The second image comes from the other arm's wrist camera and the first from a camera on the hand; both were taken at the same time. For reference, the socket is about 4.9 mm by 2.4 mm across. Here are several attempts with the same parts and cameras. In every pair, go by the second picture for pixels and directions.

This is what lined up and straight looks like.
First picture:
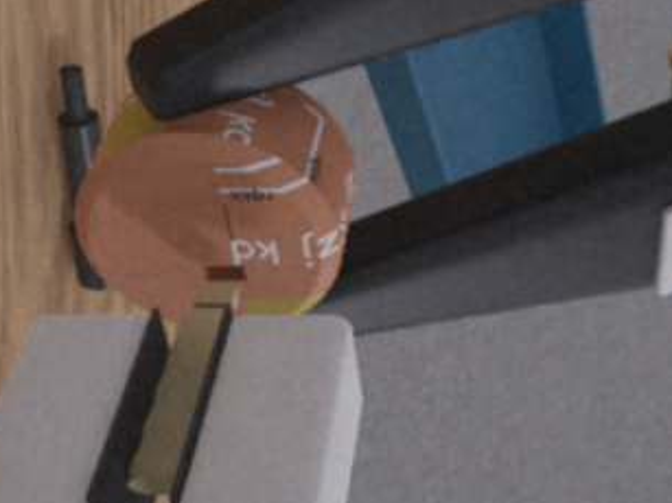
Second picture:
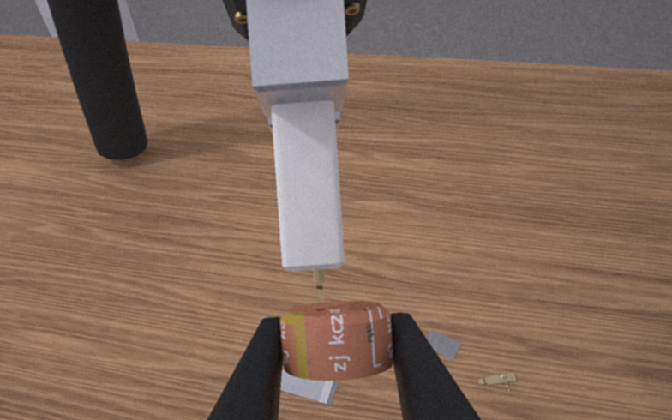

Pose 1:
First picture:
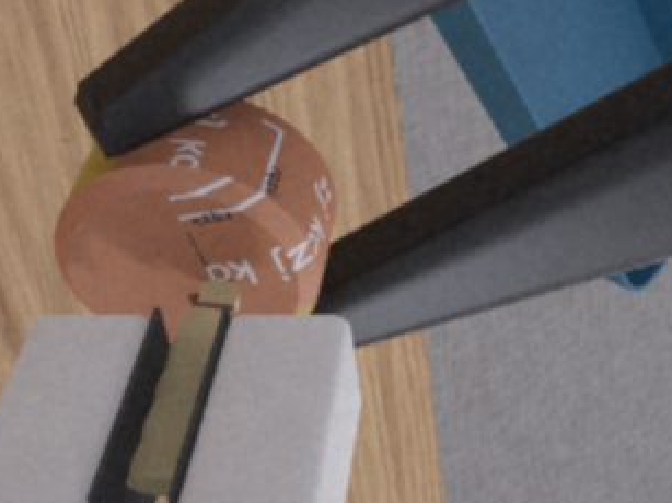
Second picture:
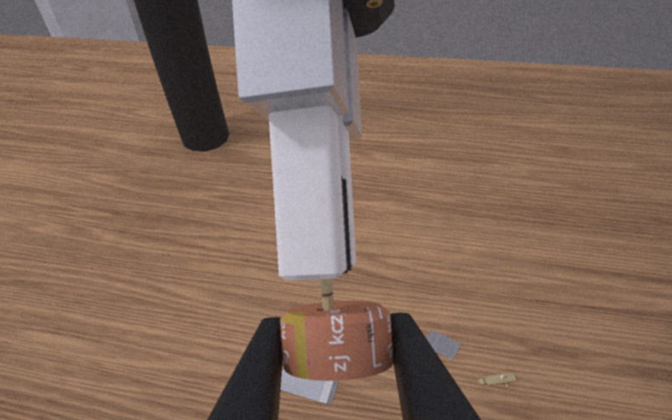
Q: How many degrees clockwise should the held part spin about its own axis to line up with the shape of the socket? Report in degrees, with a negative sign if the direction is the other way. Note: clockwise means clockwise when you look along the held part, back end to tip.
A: -21
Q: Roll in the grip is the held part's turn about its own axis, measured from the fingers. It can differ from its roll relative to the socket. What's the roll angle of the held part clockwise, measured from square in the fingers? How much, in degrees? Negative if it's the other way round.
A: 9
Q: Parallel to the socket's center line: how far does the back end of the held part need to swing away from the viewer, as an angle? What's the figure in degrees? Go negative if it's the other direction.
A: 0
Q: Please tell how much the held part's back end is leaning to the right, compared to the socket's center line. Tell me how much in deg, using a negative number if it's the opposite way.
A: 0
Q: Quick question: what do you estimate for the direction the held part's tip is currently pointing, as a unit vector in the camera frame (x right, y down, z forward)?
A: [0.07, 1.00, 0.03]

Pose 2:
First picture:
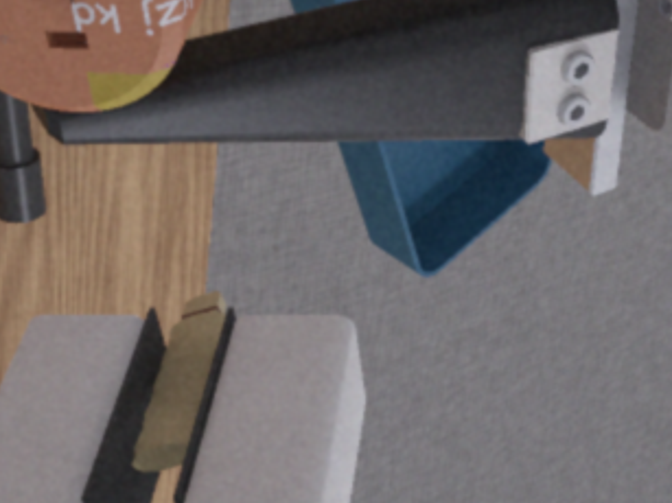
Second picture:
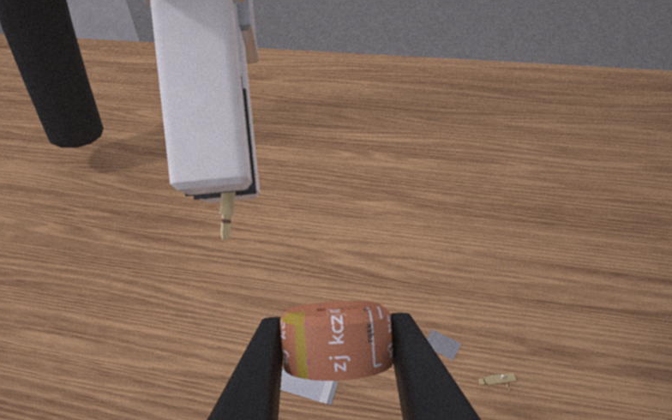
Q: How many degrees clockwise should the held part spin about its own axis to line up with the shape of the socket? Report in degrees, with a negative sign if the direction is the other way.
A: 17
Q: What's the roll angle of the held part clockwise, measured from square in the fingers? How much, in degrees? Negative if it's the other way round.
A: -15
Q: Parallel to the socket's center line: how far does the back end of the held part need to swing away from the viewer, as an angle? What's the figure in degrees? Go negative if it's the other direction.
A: 6
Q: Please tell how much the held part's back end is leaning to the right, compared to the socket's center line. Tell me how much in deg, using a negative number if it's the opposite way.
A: 9
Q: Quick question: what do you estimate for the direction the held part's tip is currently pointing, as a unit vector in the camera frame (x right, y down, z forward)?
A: [-0.10, 0.99, 0.12]

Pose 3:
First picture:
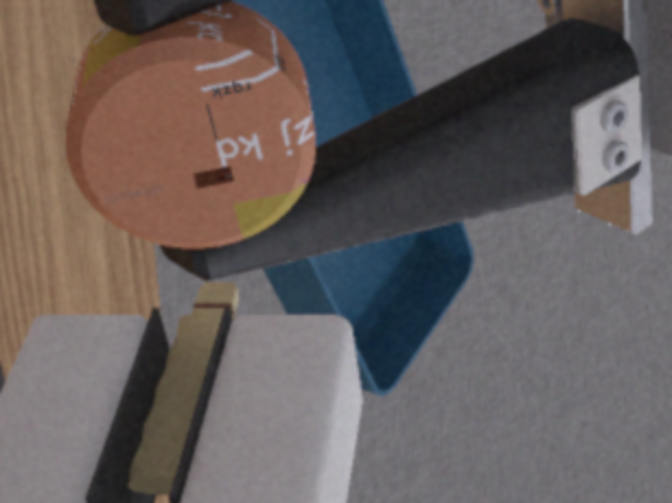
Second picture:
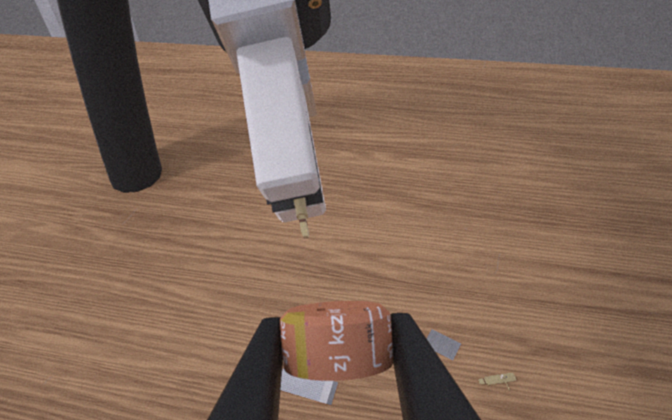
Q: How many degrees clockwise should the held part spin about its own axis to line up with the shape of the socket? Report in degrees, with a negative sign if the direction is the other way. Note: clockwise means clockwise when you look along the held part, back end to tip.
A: -4
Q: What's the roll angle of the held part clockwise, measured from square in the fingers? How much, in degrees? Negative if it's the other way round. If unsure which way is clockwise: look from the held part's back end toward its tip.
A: 0
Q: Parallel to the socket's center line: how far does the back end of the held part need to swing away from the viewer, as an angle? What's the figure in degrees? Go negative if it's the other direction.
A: -14
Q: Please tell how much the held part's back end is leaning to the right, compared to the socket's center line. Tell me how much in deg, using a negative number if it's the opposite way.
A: -6
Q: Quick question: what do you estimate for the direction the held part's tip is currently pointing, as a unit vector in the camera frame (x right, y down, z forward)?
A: [0.16, 0.96, -0.22]

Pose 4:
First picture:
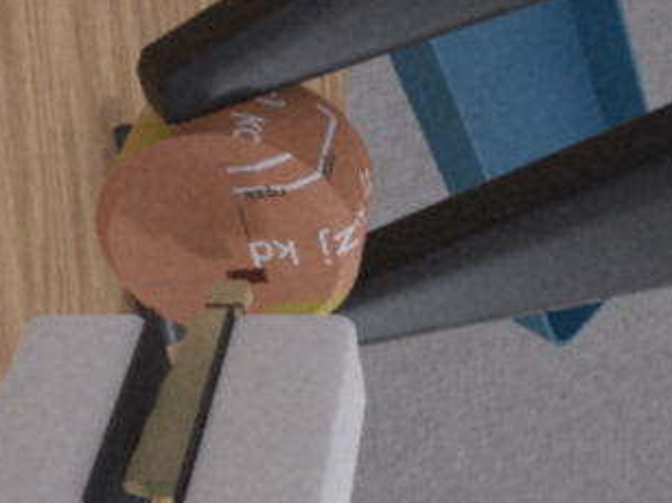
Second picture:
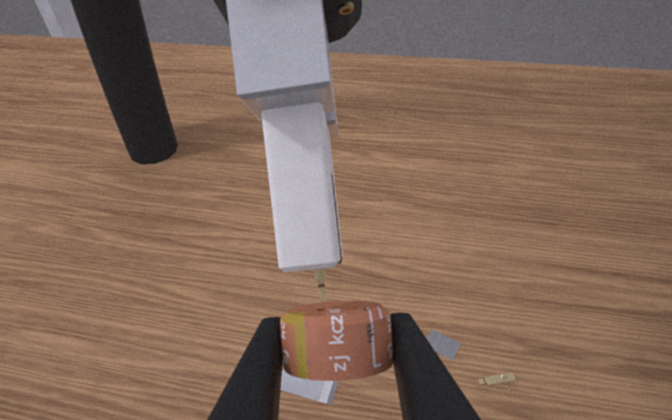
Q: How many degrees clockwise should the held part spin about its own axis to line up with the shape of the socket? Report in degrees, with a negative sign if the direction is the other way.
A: -1
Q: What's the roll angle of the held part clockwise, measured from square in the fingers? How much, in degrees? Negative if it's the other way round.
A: -5
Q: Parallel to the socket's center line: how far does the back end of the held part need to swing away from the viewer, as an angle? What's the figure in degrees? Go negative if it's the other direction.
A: -5
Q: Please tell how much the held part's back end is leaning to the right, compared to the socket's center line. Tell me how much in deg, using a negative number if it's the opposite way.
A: -4
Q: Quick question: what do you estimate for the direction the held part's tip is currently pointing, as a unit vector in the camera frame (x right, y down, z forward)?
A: [0.13, 0.99, -0.07]

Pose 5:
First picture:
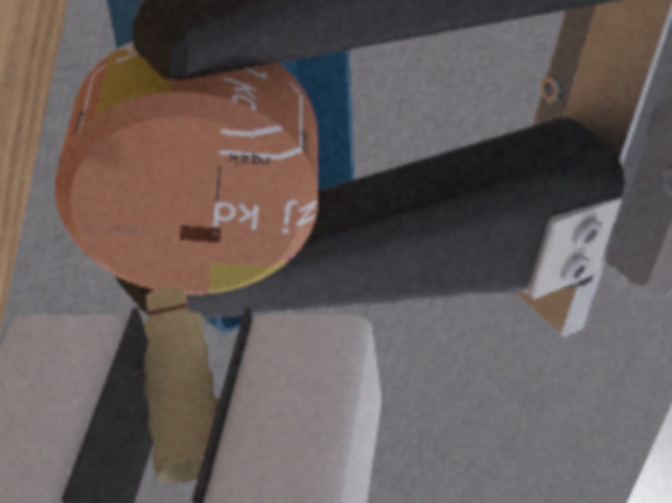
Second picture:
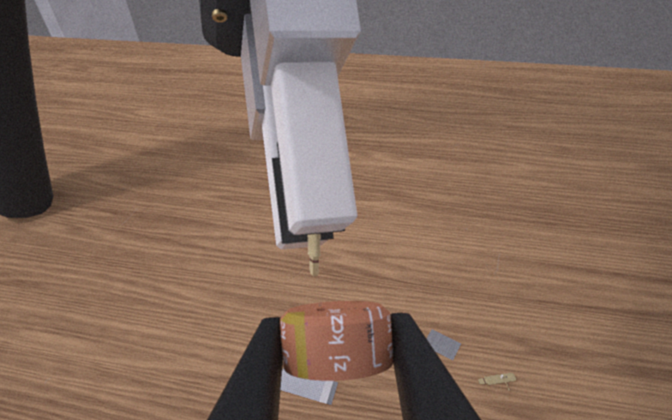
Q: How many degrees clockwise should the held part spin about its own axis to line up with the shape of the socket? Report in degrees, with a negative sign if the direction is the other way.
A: 13
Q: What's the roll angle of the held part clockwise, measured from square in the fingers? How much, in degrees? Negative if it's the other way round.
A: -1
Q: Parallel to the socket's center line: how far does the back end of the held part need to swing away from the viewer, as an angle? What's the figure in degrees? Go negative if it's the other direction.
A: 9
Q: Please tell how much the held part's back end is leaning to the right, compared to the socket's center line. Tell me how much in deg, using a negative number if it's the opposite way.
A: 4
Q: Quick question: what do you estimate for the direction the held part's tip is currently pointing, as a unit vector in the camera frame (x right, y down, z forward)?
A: [0.00, 0.98, 0.19]
